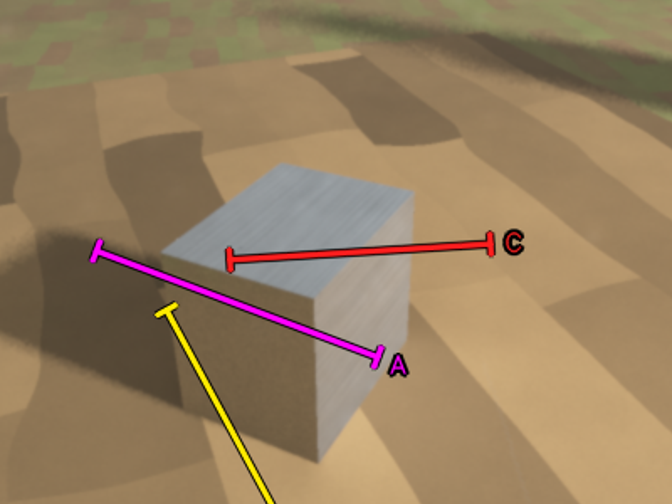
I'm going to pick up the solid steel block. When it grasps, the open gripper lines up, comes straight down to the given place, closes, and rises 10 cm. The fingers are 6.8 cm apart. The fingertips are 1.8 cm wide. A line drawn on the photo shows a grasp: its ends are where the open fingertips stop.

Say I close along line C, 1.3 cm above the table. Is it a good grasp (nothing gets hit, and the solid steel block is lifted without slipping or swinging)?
No.
